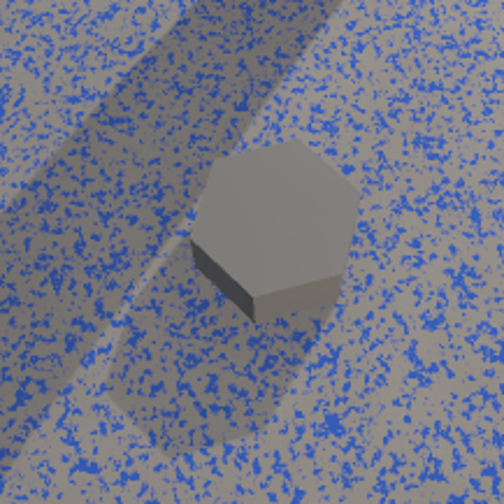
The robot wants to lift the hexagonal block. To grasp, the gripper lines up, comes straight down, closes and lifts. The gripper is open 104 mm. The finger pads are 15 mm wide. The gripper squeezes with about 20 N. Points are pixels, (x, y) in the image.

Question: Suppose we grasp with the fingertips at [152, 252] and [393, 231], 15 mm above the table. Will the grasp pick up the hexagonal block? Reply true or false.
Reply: true
